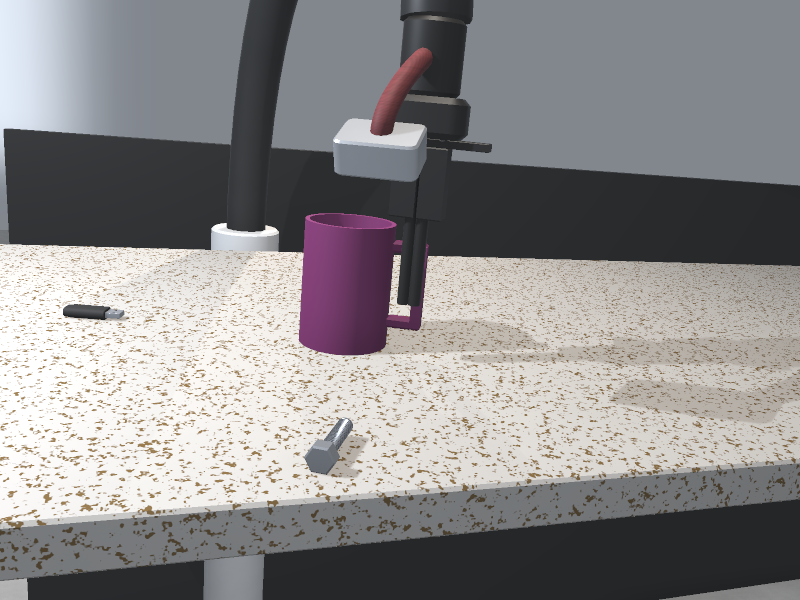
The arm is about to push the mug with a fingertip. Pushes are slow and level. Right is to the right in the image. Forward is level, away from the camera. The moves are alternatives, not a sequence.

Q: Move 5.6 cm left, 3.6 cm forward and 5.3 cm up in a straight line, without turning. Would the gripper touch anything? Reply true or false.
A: true

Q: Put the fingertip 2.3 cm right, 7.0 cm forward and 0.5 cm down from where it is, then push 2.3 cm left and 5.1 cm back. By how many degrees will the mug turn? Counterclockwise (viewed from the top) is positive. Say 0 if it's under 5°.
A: -26

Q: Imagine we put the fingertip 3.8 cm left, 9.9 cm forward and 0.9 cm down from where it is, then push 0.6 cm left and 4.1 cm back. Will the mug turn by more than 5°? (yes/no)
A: no
